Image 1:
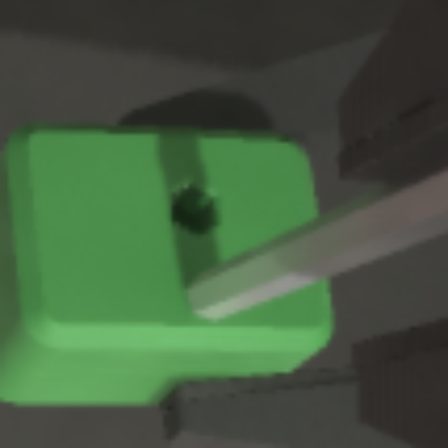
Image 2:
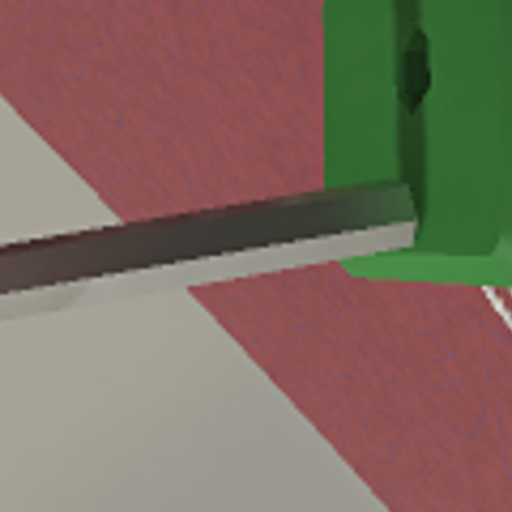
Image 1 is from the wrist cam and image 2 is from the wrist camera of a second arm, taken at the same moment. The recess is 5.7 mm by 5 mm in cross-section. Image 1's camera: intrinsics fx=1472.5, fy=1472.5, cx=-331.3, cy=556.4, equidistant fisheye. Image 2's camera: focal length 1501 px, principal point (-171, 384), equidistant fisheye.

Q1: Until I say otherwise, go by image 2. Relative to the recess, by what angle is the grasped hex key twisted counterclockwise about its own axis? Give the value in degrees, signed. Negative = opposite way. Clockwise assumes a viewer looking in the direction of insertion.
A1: 16
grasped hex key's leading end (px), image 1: (206, 296)
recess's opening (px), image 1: (194, 207)
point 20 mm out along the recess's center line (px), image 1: (261, 125)
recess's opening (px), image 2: (412, 66)
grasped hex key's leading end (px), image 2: (405, 211)
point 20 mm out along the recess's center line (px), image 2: (138, 53)
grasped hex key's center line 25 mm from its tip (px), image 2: (64, 271)
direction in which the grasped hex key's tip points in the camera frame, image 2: [0.98, -0.18, 0.03]
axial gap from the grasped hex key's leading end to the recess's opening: 0.5 mm
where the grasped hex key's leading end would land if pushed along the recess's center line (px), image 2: (412, 211)
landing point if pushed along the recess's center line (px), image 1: (205, 298)
